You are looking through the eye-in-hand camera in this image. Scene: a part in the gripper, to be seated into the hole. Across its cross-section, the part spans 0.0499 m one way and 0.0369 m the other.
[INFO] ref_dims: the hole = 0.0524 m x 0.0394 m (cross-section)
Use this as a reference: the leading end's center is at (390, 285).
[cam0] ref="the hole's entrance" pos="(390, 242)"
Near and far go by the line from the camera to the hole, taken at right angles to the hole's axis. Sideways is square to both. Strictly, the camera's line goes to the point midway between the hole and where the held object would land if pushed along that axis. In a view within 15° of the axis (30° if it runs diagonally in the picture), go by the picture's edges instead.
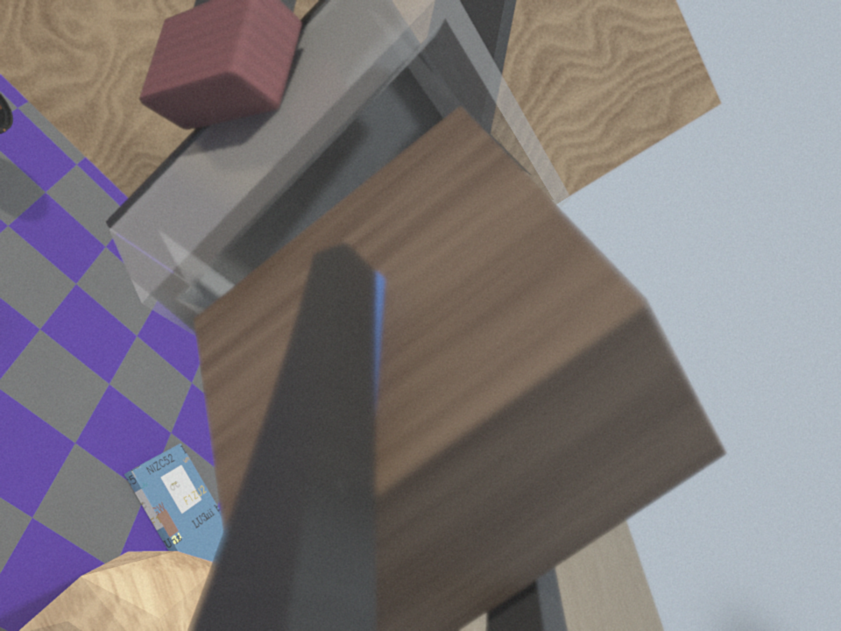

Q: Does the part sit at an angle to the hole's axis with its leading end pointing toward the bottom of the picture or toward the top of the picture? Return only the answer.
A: up

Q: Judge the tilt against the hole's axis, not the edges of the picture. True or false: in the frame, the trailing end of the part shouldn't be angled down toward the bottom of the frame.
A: True

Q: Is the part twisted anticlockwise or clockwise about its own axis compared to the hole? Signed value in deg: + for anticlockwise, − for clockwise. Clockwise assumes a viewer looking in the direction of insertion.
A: -1.0

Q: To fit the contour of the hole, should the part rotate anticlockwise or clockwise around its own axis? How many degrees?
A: 1.0° anticlockwise

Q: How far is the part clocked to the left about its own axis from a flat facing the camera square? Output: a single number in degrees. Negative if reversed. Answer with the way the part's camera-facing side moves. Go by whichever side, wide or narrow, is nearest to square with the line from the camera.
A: 13.4

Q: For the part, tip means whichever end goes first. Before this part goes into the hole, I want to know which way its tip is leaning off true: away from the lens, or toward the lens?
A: Away from the lens

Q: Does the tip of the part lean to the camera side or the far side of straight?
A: It leans to the far side, by 3.1°.

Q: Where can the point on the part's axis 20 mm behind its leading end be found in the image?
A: (433, 367)

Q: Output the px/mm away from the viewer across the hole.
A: 4.6

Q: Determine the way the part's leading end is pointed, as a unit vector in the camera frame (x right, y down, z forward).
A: [-0.33, -0.61, 0.72]

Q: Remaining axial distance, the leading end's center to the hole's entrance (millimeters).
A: 6.0 mm

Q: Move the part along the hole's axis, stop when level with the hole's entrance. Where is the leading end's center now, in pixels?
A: (373, 268)

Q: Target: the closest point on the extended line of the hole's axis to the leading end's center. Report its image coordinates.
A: (408, 258)
